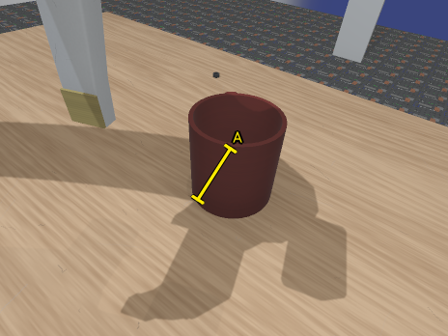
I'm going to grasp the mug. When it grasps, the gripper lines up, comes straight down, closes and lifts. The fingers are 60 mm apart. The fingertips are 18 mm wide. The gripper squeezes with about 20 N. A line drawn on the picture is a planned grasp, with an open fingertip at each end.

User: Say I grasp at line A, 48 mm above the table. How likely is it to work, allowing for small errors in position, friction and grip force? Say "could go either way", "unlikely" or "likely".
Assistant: likely
